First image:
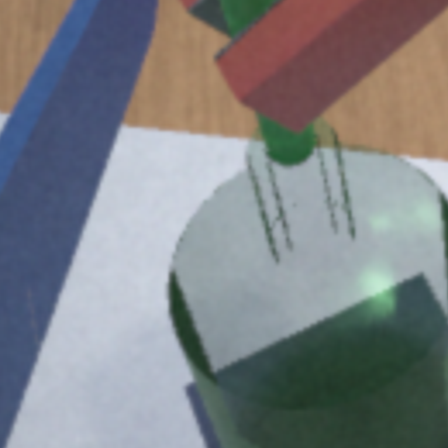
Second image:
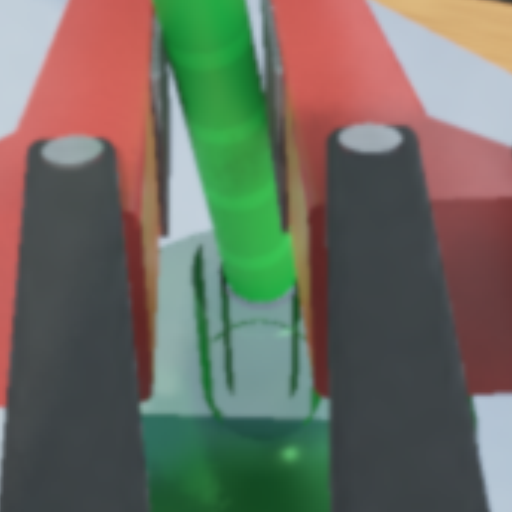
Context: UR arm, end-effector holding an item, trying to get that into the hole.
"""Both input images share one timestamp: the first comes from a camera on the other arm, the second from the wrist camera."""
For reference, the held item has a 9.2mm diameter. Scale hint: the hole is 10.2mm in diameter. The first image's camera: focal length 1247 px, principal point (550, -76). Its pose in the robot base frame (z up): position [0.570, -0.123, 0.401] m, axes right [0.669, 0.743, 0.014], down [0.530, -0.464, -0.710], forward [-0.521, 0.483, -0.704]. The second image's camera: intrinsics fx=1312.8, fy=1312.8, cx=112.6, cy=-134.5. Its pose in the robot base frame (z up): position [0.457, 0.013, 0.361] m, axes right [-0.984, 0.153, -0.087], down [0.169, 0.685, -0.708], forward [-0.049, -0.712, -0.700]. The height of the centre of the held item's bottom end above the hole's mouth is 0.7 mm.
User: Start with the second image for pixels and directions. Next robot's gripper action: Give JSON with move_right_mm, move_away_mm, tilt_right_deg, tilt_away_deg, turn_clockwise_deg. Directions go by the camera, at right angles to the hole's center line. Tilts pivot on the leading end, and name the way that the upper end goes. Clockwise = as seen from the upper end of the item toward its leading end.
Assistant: {"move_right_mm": -0.1, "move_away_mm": 0.0, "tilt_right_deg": 6, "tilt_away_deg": -3, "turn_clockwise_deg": 0}

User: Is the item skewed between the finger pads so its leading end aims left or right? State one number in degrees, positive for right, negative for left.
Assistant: 6.3

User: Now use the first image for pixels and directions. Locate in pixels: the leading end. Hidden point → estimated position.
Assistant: (291, 144)

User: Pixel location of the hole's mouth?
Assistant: (292, 147)

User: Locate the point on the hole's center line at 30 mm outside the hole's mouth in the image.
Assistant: (268, 43)

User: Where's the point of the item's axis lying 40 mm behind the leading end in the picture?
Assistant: (258, 24)

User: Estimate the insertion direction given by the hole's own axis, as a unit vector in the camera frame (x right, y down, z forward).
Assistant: [-0.01, 0.71, 0.70]

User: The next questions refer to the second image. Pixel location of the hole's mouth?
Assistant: (260, 271)

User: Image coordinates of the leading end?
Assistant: (261, 269)

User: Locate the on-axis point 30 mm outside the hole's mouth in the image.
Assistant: (257, 136)

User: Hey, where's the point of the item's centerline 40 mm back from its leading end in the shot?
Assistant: (214, 65)

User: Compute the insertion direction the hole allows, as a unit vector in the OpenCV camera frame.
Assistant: [0.09, 0.71, 0.70]

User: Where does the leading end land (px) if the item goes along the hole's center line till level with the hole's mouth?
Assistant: (261, 271)

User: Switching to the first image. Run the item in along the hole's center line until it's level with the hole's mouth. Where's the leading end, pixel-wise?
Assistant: (291, 146)

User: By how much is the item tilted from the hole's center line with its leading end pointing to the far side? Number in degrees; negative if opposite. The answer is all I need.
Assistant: 6.9

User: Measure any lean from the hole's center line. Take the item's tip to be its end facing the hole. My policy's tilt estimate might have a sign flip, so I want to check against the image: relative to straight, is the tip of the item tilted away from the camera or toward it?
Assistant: The tip is tilted away from the camera.
